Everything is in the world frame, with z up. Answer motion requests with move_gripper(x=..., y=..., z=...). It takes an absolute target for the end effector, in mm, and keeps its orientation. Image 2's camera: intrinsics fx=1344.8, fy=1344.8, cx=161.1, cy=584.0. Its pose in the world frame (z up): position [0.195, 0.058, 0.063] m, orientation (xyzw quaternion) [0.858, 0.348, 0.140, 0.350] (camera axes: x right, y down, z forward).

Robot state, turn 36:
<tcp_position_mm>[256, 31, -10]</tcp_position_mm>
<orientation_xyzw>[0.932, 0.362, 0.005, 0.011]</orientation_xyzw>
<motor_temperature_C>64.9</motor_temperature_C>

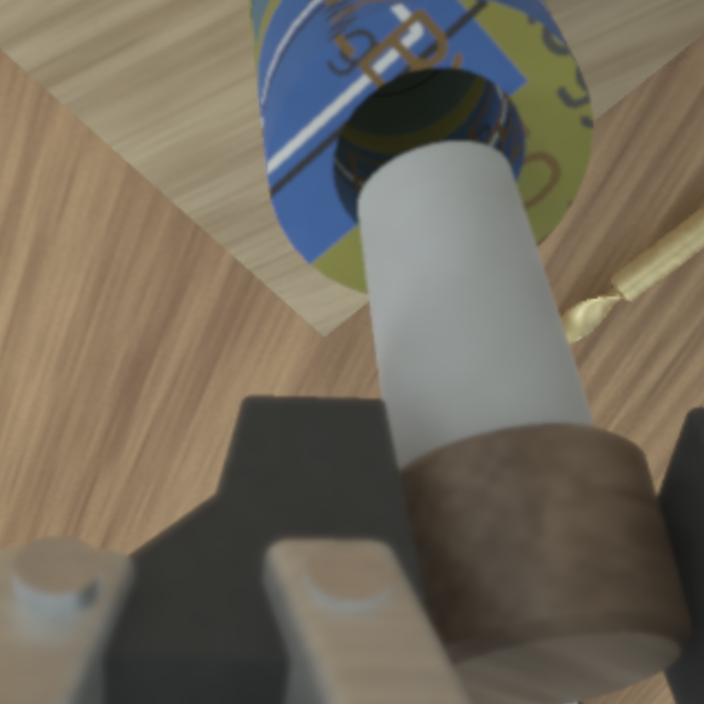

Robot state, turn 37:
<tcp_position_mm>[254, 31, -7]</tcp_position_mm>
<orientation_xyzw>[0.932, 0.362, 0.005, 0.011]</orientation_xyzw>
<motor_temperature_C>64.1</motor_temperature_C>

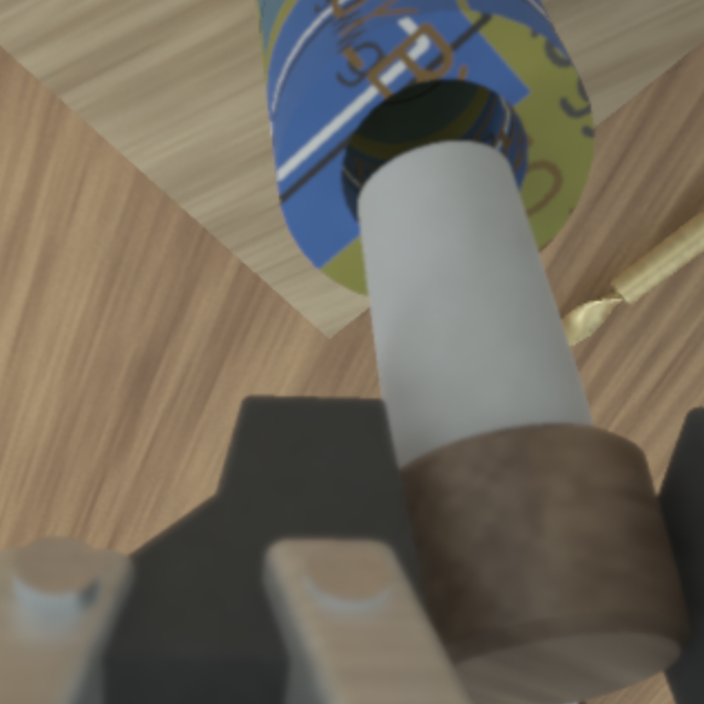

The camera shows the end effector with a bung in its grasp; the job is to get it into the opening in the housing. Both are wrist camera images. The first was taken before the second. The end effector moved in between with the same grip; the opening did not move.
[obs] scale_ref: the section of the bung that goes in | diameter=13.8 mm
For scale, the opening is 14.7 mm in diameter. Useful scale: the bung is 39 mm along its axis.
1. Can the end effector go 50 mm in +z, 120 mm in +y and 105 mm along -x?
move_gripper(x=149, y=151, z=43)
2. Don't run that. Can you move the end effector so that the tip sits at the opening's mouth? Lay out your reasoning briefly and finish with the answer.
Now at [254, 31, -7]
Move by [2, 0, -6]
x: 254 + 2 = 256
y: 31 + 0 = 31
z: -7 - 6 = -13
=> move_gripper(x=256, y=31, z=-13)
